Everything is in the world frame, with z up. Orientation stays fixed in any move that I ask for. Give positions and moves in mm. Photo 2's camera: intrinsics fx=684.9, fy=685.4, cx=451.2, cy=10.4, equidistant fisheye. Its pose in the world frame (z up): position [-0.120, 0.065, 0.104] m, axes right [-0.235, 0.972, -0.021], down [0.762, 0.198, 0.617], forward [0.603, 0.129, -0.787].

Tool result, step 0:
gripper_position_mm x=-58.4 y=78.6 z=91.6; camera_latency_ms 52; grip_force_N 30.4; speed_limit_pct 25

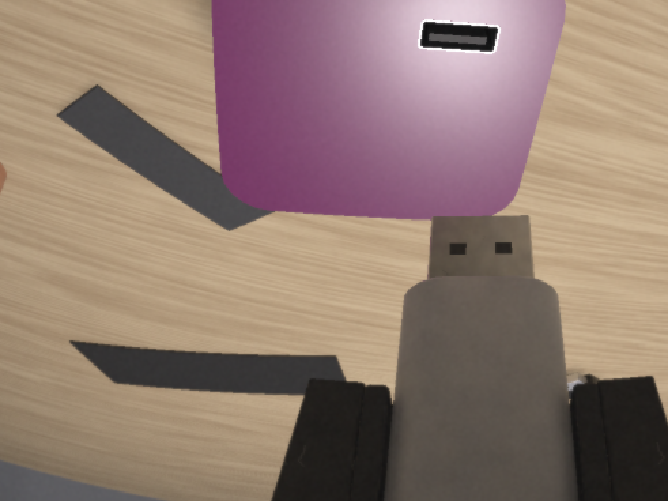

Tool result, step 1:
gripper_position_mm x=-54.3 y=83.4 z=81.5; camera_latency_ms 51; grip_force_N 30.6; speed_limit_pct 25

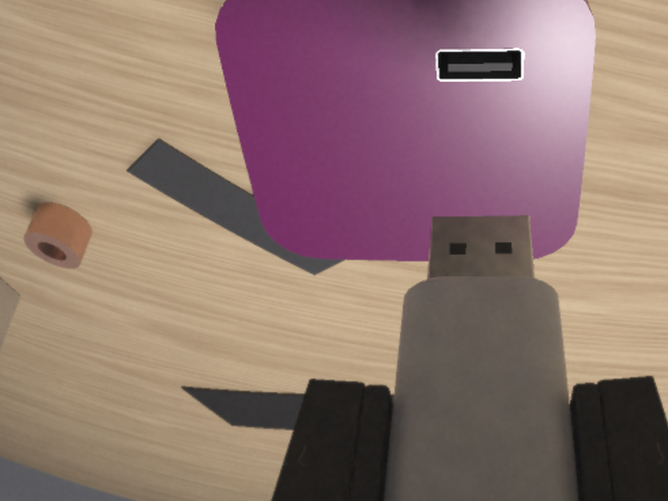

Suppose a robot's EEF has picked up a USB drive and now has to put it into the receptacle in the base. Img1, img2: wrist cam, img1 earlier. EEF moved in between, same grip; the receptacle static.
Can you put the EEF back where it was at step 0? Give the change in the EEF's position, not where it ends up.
x=-4.1 y=-4.8 z=10.1

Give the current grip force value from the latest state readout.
30.6 N

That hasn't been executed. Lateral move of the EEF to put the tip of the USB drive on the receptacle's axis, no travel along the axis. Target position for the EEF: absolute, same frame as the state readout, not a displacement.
x=-61.6 y=81.5 z=80.1

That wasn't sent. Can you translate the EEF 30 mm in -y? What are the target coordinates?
x=-54.3 y=53.4 z=81.5
